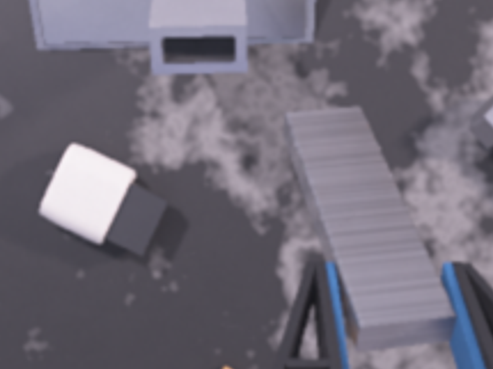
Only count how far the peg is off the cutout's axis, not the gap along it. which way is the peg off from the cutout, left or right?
right

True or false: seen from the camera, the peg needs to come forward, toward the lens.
True

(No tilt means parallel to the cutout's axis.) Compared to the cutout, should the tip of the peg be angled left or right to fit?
Right.

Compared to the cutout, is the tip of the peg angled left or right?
Left.

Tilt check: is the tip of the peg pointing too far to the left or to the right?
left

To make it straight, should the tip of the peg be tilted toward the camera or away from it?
The tip should be tilted 7° away from the camera.

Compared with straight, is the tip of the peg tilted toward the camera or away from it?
The tip is tilted 7° toward the camera.

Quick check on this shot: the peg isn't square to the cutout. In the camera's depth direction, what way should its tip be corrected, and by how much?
Away from the camera, 7°
